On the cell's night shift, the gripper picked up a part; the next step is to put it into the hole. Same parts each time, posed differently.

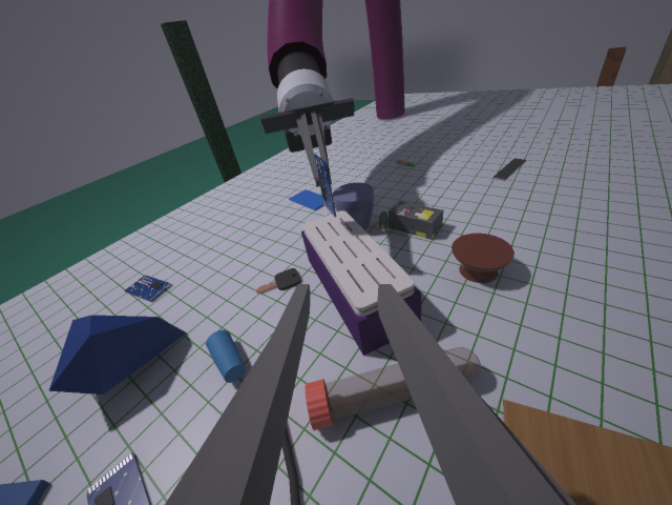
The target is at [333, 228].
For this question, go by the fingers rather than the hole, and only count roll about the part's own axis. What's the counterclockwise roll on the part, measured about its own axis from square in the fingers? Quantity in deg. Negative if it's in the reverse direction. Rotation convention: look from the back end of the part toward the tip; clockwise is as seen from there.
15
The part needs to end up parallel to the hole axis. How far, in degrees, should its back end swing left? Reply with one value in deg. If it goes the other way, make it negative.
0
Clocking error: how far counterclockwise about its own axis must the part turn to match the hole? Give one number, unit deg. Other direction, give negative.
0
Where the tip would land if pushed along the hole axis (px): [333, 228]
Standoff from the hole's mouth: 20.3 mm

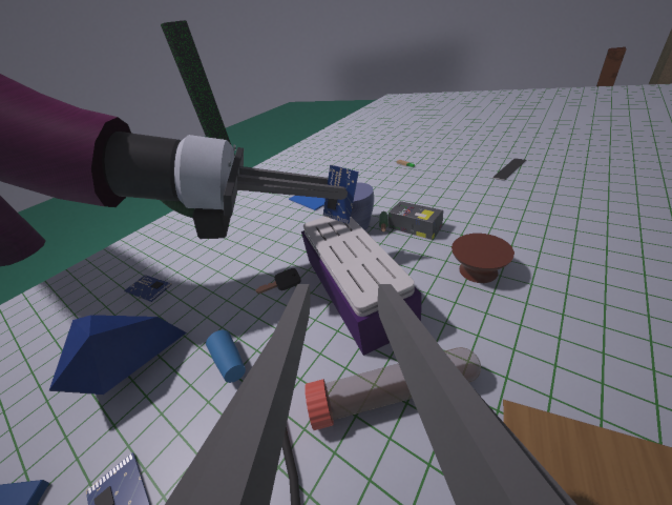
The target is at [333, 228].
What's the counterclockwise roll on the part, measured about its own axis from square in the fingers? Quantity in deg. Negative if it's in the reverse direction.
-33
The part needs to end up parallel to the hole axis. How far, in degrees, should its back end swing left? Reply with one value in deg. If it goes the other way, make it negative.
18
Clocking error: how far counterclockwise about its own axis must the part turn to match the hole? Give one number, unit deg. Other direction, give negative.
-44
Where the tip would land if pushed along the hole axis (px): [336, 224]
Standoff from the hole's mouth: 5.9 mm

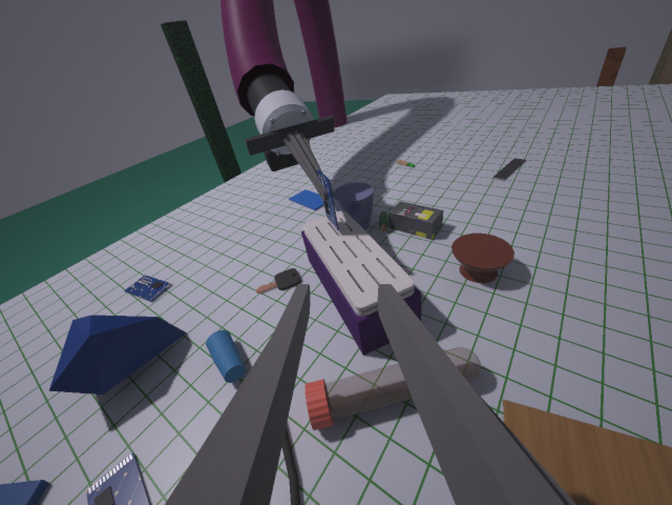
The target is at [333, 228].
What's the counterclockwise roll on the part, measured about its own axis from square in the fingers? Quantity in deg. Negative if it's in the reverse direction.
0
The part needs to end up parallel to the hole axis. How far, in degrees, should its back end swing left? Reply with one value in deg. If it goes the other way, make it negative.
0
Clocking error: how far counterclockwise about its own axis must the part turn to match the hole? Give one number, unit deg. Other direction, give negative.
0
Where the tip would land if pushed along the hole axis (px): [333, 228]
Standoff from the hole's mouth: 5.9 mm

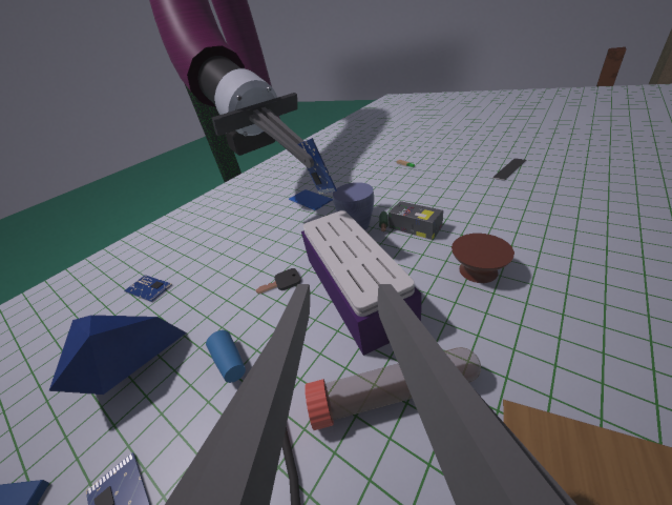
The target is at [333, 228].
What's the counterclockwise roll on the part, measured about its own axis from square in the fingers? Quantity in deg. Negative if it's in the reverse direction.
4
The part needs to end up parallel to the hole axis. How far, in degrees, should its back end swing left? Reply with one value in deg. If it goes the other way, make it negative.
-15
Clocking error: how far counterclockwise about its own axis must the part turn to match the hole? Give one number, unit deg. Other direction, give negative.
-22
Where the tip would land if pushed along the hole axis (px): [333, 219]
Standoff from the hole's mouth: 30.8 mm

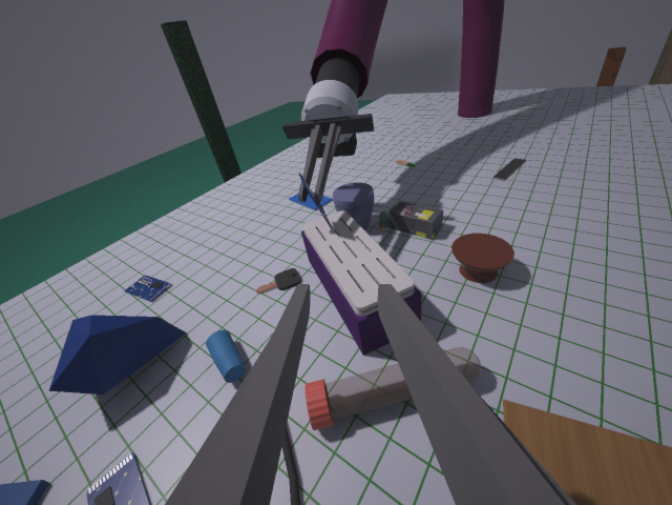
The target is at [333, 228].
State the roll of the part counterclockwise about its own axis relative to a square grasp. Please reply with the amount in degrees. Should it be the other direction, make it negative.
28
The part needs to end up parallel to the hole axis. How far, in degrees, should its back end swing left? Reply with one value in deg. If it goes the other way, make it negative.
-18
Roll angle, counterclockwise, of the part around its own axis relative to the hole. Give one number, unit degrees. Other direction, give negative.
-9
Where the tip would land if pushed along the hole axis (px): [329, 229]
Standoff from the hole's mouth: 9.3 mm

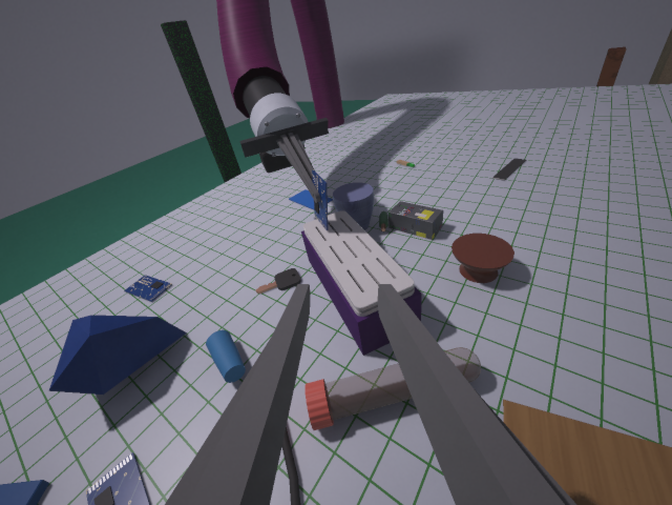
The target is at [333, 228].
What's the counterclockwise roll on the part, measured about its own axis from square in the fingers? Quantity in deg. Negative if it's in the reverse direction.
4
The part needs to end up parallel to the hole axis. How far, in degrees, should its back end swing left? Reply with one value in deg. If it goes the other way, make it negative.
8
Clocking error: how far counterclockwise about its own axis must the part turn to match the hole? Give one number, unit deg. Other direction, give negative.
-4
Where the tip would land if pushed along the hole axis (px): [321, 226]
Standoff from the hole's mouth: 4.5 mm

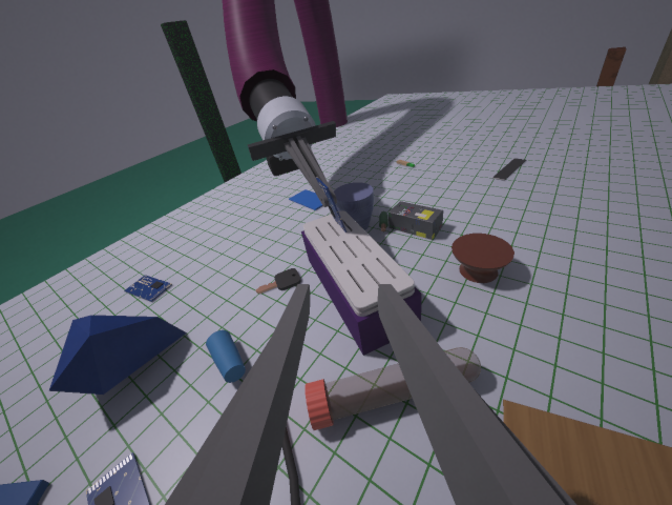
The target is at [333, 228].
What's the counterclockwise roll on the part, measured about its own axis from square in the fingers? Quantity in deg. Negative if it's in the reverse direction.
0
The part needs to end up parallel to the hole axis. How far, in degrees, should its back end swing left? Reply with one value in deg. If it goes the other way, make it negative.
-11
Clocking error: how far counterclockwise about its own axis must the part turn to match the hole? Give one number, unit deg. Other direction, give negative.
0
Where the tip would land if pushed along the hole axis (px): [340, 226]
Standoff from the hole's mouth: 0.3 mm

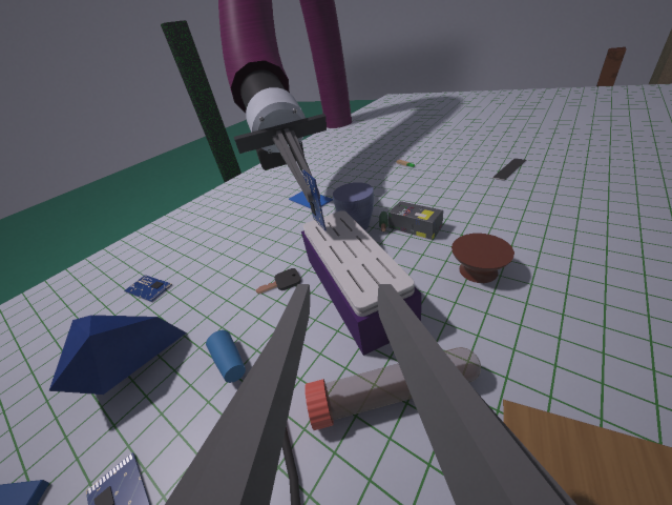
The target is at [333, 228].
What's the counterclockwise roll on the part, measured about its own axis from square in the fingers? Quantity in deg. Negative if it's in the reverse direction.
6
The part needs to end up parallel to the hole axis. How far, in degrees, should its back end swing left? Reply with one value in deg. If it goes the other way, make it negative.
0
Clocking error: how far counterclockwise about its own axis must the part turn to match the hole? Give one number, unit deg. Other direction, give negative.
-4
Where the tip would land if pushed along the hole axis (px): [321, 233]
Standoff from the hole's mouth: 10.1 mm
